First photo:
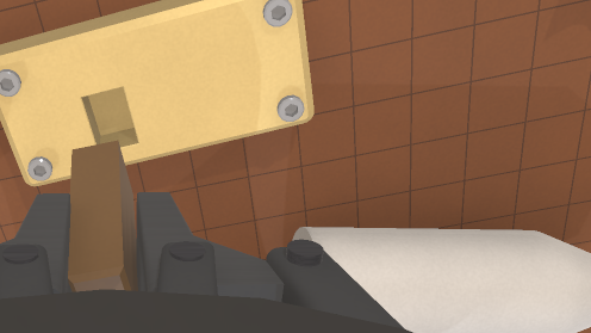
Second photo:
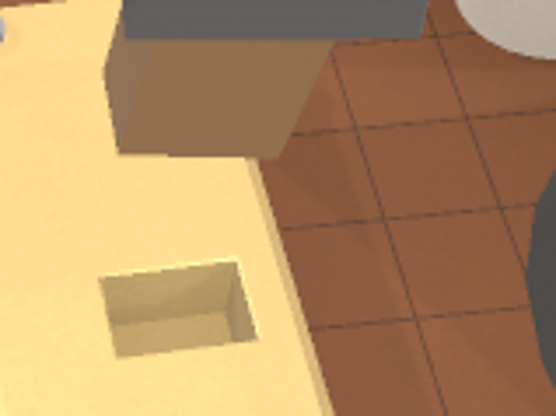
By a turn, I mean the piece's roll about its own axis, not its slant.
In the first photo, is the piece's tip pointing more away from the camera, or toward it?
Away
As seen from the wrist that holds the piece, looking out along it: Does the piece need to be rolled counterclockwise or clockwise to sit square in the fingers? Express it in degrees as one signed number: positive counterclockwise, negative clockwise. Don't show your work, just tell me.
-13
